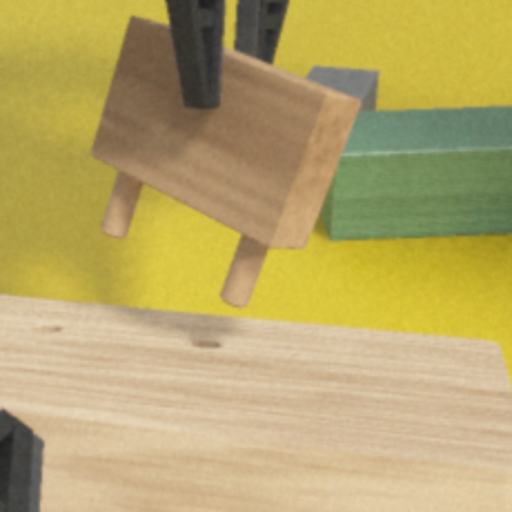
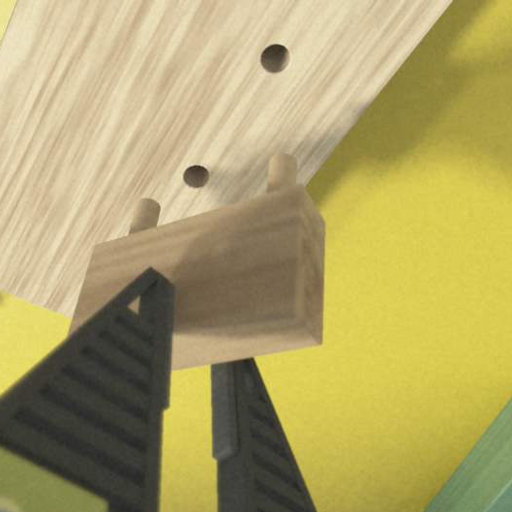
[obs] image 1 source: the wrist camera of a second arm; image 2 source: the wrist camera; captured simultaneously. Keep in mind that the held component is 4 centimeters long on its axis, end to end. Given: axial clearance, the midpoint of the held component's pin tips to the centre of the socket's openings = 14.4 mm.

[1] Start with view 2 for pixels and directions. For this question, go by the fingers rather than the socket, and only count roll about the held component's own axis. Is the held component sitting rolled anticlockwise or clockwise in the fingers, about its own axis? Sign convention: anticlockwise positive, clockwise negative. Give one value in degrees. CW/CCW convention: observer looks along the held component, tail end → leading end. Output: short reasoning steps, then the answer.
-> Across its leading end, its midline runs from (139, 207) to (295, 157)
Square in the fingers, that would run from (153, 220) to (282, 141)
So it's rolled about 15° clockwise
=> -15

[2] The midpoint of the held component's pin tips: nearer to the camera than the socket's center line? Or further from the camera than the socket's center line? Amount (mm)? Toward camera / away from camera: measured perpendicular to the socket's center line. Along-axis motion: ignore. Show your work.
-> View 2: leading end at (212, 184), socket at (233, 121)
View 1: leading end at (170, 267), socket at (125, 335)
Let g be the gap along the axis, d the offset away from view 2's camera, and s the offset to the right in view 2
s ≈ -5.3 mm
In view 2 it looks 12.1 mm out along the axis: 0.45 g + 0.89 d + 0.04 s = 12.1
In view 1 it looks 13.2 mm out along the axis: 0.96 g + 0.09 d + 0.25 s = 13.2
Solving: g = 14.5 mm, d = 6.5 mm
=> Further, 6.5 mm

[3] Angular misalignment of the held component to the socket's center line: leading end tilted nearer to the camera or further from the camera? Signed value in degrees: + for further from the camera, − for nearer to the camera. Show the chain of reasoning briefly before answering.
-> Leading end at (212, 184)
30 mm back along its center line: (191, 304)
If it were straight, that would be at (215, 277)
The difference has a component of 29.1 px further from the camera
At about 4.33 px/mm, that's 29.1 / 4.33 = 6.7 mm
Its tail end leans asin(6.7 / 30) = 13° that way, so its leading end points nearer to the camera
=> -13

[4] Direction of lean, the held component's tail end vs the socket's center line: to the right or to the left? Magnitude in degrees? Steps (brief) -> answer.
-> Leading end at (212, 184)
30 mm back along its center line: (191, 304)
If it were straight, that would be at (215, 277)
The difference has a component of 26.6 px to the left
At about 5.73 px/mm, that's 26.6 / 5.73 = 4.6 mm
Its tail end leans asin(4.6 / 30) = 9° that way, so its leading end points to the right
=> Left, 9°

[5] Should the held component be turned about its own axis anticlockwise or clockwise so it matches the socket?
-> Anticlockwise

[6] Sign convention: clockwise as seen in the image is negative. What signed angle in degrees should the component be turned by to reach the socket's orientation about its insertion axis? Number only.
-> 30

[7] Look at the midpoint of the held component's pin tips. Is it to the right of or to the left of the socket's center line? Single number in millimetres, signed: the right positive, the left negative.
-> -5.3
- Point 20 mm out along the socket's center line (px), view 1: (128, 234)
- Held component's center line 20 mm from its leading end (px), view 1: (204, 165)
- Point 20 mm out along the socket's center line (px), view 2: (238, 168)
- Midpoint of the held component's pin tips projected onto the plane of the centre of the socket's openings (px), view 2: (211, 150)
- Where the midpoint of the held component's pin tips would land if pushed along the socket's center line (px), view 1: (166, 340)

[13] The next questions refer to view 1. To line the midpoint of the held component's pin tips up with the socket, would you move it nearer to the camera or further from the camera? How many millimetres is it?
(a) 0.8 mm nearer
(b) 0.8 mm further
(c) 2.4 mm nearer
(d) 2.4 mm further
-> d

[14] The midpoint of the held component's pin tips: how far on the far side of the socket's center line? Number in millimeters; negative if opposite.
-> -2.4

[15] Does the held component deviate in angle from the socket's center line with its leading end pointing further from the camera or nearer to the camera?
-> Further

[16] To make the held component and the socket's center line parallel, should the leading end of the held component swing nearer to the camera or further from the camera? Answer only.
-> Nearer
